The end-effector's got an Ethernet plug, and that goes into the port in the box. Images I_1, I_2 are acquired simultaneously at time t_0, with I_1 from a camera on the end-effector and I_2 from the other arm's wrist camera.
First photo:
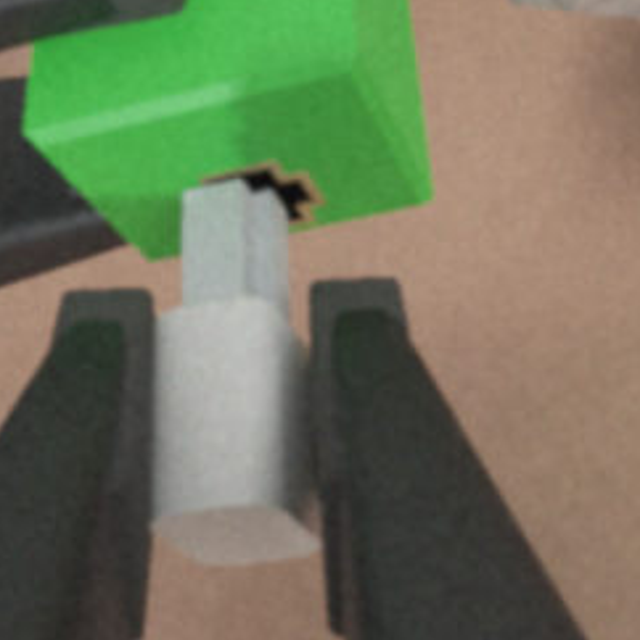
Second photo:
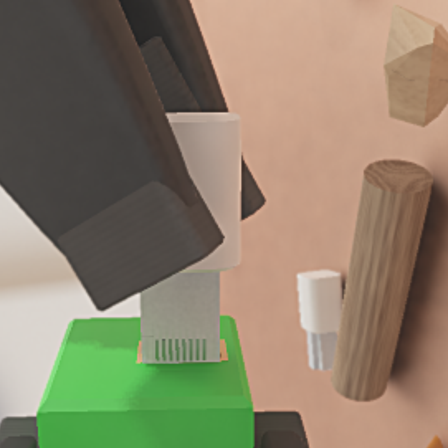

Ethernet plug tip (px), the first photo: (231, 209)
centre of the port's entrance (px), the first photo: (258, 200)
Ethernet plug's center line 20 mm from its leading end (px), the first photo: (234, 380)
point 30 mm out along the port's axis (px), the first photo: (267, 467)
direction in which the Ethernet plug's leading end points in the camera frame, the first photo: [-0.03, -0.81, 0.58]
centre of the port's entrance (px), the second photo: (182, 350)
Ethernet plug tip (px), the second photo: (181, 355)
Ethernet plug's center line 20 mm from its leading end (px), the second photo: (178, 227)
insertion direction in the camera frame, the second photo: [0.02, 0.94, 0.33]
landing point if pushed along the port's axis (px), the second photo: (181, 358)
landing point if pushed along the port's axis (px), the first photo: (231, 205)
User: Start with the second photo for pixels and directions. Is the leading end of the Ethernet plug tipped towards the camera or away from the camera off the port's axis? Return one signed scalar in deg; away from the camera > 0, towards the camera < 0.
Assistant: 0.0
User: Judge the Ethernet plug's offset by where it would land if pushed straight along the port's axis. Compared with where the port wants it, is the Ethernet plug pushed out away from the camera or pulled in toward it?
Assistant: Pulled in
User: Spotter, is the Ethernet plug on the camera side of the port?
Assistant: Yes
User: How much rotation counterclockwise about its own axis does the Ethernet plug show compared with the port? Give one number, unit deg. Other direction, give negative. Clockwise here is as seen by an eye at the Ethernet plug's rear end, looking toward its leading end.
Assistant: -0.9
